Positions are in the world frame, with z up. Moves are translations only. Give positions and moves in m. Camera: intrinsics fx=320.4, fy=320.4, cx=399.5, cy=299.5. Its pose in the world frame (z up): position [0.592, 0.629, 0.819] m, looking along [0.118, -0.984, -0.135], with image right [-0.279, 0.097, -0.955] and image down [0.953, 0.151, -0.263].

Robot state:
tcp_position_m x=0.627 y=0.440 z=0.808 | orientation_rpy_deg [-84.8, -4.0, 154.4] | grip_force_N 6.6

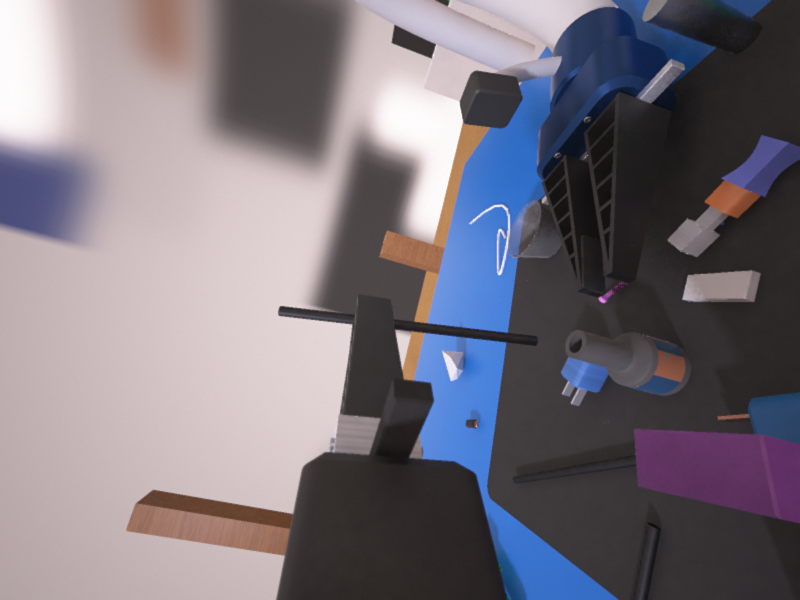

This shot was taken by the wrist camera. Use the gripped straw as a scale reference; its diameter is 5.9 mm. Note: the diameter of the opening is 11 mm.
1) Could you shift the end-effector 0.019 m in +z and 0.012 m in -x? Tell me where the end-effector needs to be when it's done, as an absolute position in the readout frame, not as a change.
x=0.615 y=0.440 z=0.827

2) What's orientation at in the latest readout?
[-84.8, -4.0, 154.4]
